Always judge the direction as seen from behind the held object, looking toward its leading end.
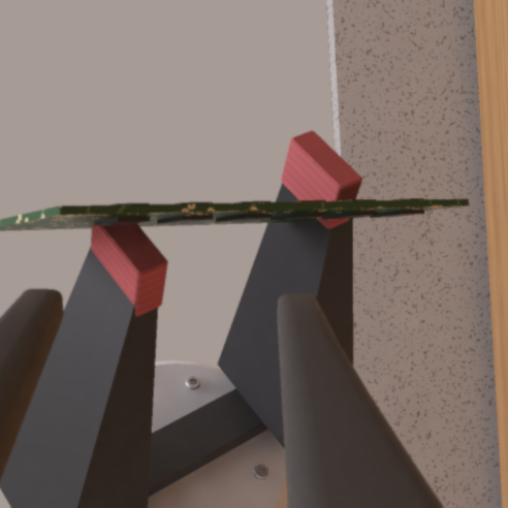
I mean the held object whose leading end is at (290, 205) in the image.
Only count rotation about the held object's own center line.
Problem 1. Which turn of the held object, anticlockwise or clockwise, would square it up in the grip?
clockwise
